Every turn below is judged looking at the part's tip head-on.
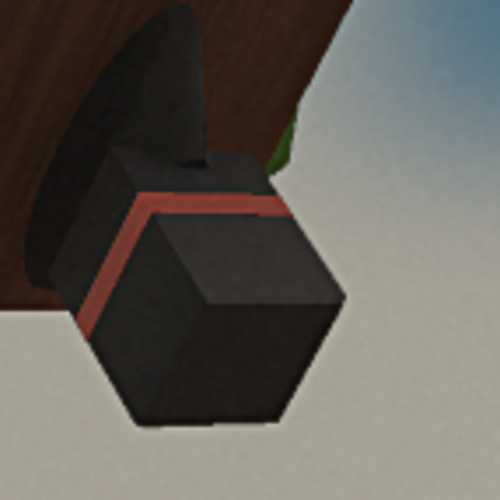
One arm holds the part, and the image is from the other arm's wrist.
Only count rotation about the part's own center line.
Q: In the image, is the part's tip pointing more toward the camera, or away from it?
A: Toward

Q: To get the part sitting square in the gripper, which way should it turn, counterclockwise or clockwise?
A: Clockwise

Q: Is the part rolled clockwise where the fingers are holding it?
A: No
